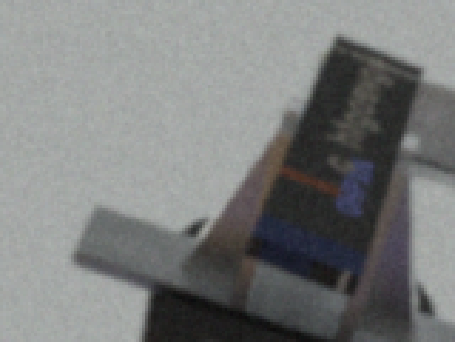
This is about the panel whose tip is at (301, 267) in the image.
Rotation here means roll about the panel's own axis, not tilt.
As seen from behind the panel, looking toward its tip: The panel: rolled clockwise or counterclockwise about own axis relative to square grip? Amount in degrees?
counterclockwise, 4.0 deg
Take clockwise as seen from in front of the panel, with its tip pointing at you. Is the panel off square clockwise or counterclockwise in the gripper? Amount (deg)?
clockwise, 4.0 deg
